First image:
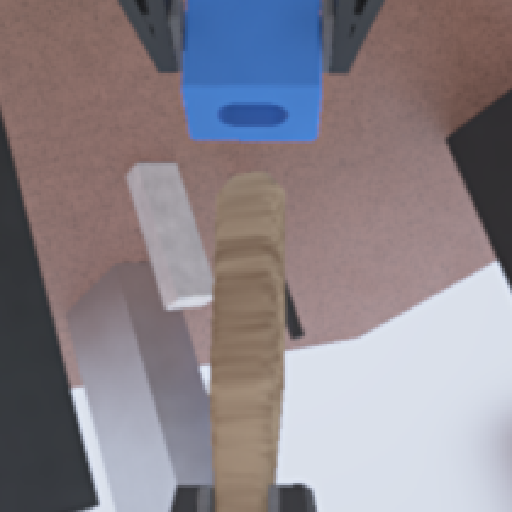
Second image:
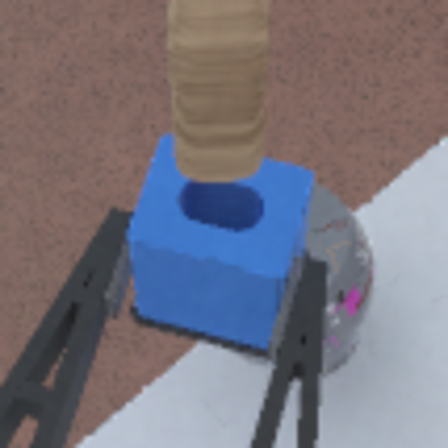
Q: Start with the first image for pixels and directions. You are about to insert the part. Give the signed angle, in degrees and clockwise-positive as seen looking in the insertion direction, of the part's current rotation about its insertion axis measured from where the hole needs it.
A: -19°
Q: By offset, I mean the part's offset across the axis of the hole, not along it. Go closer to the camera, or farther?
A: Farther.
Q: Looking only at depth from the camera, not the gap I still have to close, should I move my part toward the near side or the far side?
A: Toward the far side.
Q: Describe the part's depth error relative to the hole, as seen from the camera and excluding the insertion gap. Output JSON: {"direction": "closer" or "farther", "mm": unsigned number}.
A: {"direction": "closer", "mm": 1.7}
